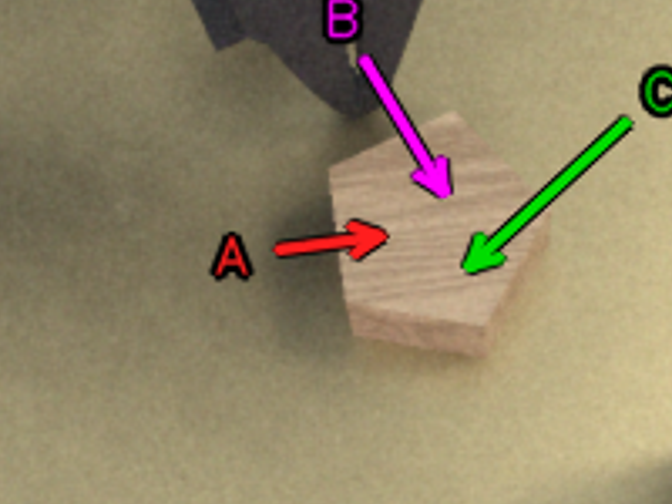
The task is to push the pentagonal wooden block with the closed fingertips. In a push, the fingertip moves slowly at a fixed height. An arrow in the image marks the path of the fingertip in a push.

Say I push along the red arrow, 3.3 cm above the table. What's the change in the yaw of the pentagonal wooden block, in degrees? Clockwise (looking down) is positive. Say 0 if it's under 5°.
0
